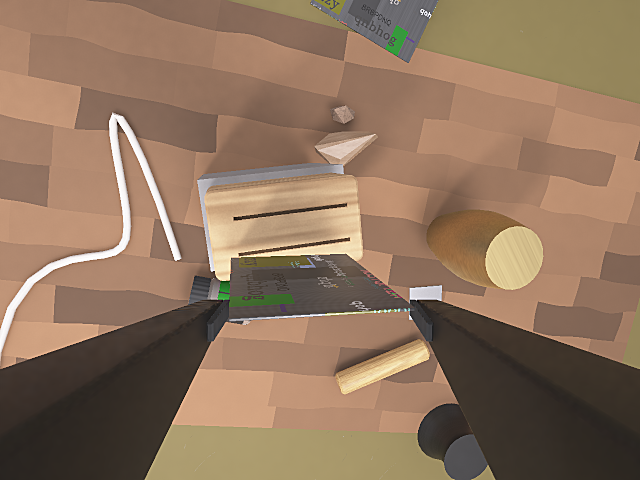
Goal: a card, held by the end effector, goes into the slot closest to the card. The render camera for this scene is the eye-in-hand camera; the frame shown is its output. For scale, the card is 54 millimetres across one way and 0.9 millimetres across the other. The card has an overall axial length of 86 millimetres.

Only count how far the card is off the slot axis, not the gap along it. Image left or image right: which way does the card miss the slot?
Image left
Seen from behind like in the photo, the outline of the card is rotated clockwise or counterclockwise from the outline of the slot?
clockwise
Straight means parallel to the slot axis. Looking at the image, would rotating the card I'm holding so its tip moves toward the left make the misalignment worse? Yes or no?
No
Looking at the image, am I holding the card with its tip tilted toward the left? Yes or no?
No
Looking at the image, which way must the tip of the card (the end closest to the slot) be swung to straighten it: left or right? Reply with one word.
left
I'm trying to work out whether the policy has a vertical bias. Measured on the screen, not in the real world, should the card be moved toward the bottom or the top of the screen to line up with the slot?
Top
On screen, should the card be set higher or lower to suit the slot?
higher
